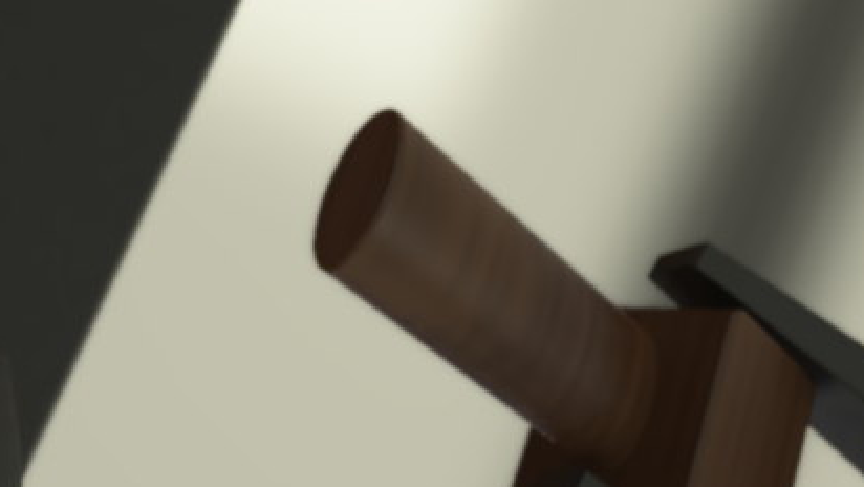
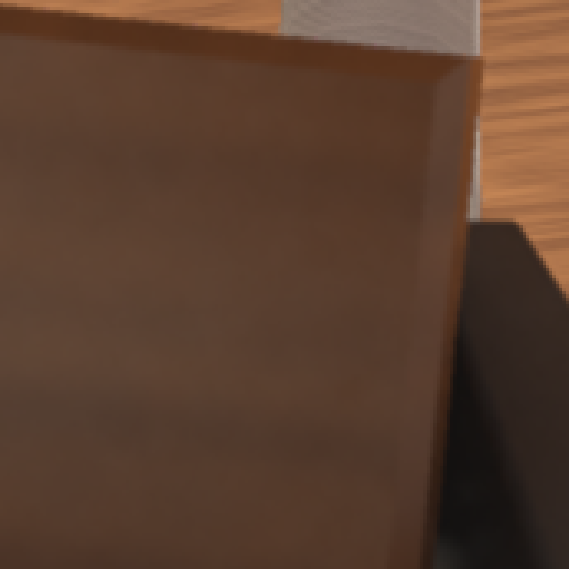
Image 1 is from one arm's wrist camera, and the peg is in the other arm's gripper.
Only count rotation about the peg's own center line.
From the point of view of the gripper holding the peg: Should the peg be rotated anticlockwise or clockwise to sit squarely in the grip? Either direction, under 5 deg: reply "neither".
anticlockwise

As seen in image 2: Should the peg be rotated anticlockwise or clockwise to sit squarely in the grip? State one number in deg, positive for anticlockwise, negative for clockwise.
6

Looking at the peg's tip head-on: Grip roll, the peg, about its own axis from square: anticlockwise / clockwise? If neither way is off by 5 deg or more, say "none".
anticlockwise
